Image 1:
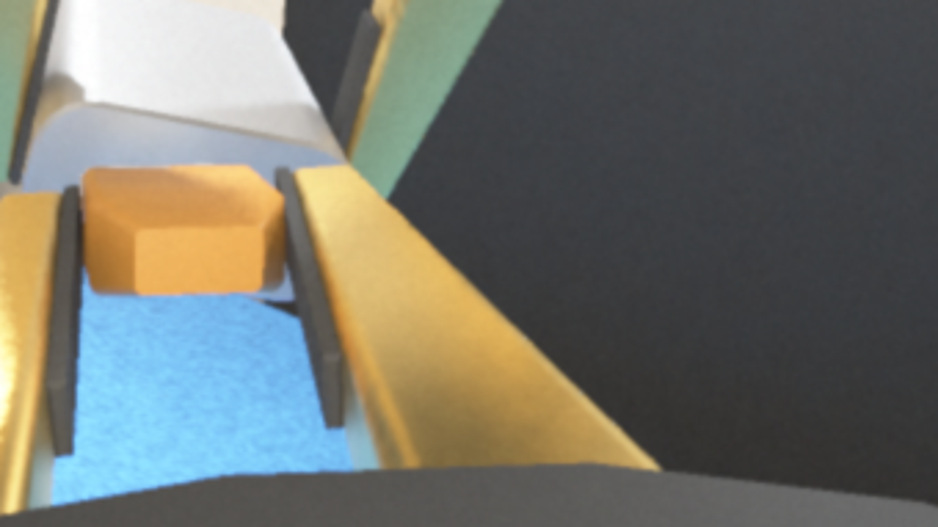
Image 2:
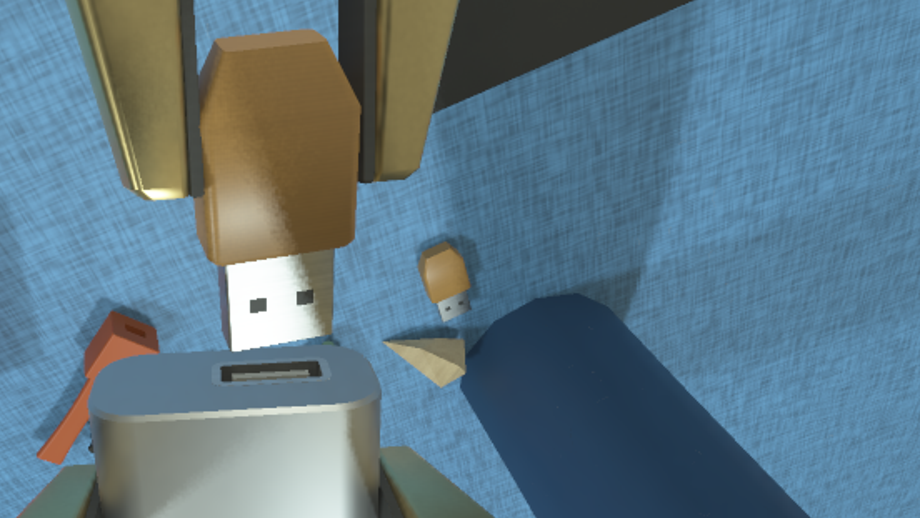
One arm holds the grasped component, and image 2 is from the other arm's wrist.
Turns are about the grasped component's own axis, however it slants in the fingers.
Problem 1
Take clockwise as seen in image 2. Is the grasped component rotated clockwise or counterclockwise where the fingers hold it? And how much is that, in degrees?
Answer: 5.3° clockwise

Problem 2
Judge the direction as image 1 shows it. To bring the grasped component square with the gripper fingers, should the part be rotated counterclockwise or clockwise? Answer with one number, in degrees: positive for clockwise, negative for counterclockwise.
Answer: -5.3

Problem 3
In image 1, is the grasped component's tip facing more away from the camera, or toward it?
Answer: away

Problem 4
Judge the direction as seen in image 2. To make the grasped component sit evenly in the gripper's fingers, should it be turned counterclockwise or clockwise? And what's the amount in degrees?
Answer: 5.3° counterclockwise

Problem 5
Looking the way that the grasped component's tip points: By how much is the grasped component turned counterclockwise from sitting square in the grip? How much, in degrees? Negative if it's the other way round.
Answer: -5.3
